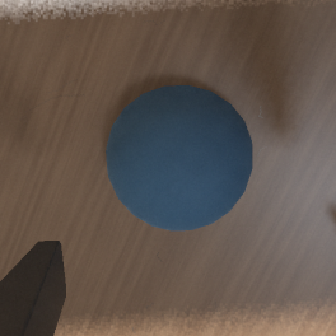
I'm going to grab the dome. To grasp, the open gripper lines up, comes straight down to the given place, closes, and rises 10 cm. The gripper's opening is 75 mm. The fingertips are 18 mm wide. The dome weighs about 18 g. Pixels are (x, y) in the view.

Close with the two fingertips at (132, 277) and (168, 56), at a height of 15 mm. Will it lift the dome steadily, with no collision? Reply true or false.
false
